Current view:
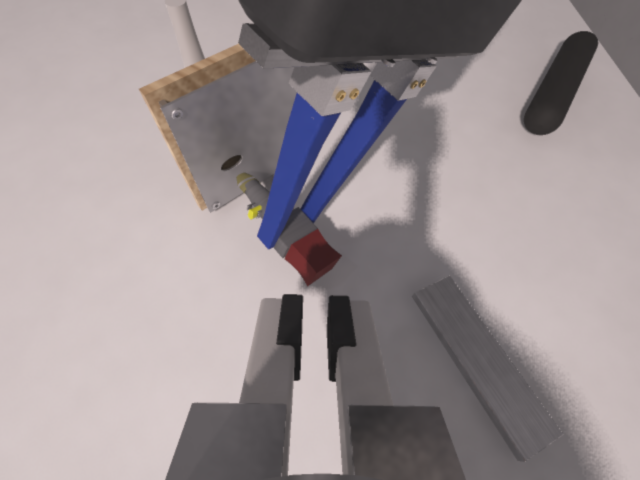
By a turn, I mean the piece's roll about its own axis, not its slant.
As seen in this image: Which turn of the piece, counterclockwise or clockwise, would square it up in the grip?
clockwise
